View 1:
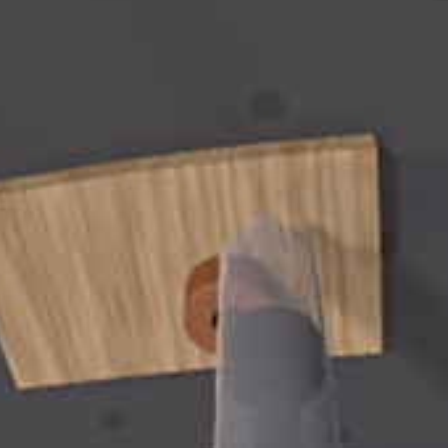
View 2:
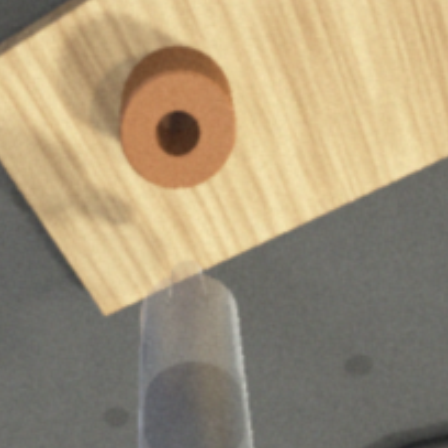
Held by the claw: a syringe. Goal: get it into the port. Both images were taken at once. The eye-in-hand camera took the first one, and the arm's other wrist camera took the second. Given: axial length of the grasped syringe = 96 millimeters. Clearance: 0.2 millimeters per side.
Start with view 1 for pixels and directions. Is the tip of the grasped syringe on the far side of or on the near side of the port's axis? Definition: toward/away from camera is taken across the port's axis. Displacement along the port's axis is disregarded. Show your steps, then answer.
View 1: leading end at (266, 224), port at (229, 321)
View 2: leading end at (186, 273), port at (177, 133)
Let g be the gap along the axis, d the offset away from view 1's camera, and s the offset to the right in view 1
s ≈ 6.3 mm
In view 1 it looks -15.5 mm out along the axis: 0.6 g + 0.8 d - 0.03 s = -15.5
In view 2 it looks 19.9 mm out along the axis: 0.39 g - 0.87 d + 0.29 s = 19.9
Solving: g = 1.4 mm, d = -20.2 mm
Final answer: near side
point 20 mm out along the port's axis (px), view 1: (228, 399)
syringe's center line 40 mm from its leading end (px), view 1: (274, 393)
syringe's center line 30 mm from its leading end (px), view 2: (192, 397)
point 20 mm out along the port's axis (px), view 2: (181, 204)
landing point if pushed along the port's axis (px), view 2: (186, 269)
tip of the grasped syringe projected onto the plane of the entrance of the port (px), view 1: (265, 220)
